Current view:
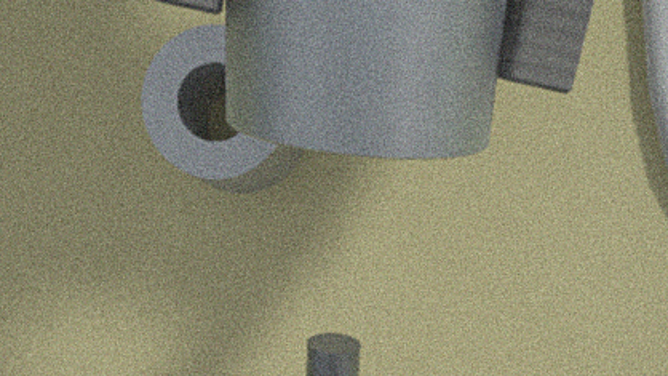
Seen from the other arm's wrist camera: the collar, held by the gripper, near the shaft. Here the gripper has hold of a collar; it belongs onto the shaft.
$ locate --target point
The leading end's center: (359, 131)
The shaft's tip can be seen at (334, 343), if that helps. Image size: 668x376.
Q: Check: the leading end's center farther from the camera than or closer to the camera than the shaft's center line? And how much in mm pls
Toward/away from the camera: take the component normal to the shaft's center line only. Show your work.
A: Leading end at (359, 131), shaft at (334, 343)
Gap along the axis ≈ 25.6 mm
Pushed straight on, it lands at (347, 334)
Its miss has a component of 9.5 px farther from the camera
Scale that way ≈ 2.97 px/mm
Offset = 9.5 / 2.97 = 3.2 mm
Answer: 3.2 mm farther
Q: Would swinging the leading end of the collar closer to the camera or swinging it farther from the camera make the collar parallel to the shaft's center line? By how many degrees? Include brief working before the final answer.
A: If it were straight, the collar would be seen about 80° from end-on
It's seen about 80° from end-on
Its back end leans 80 - 80 = 0°
Answer: 0°
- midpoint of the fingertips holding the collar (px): (360, 46)
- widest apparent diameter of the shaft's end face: 54 px
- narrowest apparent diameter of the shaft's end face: 21 px
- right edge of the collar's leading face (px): (487, 143)
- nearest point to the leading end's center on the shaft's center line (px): (344, 134)
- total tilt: 0°
